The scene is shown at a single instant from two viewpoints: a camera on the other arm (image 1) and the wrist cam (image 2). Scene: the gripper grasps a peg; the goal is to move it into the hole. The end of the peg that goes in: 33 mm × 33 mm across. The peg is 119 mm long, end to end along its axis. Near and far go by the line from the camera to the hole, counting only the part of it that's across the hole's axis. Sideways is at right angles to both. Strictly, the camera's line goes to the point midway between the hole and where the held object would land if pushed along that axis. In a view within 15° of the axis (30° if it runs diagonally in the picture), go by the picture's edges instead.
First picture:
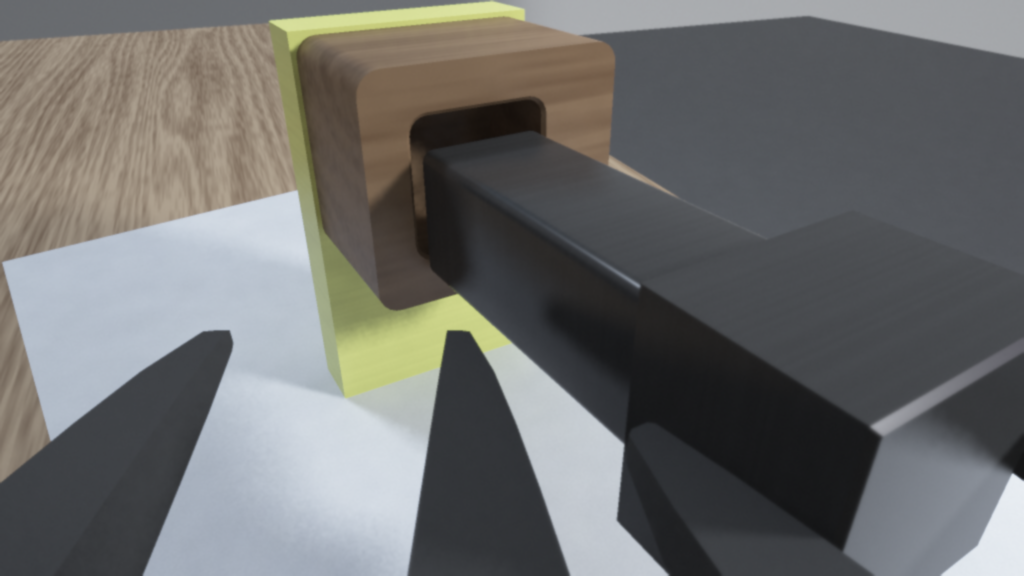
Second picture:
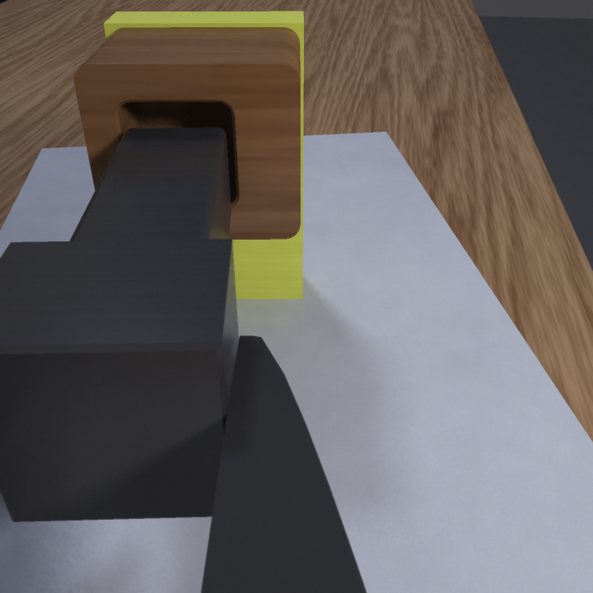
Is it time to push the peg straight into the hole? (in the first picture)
Not yet. Shift the peg 4.4 mm up in the image and 3.6 mm closer to the camera. Then guide it straight in.
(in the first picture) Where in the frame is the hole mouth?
(481, 179)
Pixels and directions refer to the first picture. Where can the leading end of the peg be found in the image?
(484, 202)
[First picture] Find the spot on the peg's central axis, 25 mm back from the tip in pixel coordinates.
(538, 238)
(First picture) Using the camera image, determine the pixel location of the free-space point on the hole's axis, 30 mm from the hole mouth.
(545, 221)
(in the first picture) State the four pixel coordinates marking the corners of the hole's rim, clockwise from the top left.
(409, 119), (543, 97), (541, 229), (420, 260)
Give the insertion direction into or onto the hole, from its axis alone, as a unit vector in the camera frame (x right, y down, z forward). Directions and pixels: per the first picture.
[-0.50, -0.43, 0.75]
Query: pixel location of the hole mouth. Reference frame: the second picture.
(179, 157)
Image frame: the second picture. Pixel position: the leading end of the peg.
(179, 175)
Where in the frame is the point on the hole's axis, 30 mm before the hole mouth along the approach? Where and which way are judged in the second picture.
(164, 197)
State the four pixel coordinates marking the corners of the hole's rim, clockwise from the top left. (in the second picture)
(115, 103), (231, 103), (237, 206), (132, 207)
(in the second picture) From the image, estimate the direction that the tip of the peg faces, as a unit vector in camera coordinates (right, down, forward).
[-0.03, -0.57, 0.82]
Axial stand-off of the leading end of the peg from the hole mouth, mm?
1.6 mm
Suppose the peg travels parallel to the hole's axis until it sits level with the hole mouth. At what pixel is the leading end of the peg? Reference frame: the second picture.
(180, 173)
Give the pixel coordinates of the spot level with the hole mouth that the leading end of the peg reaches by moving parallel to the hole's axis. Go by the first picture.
(481, 200)
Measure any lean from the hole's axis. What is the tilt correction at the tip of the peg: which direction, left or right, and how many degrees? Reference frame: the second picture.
Right, 2°
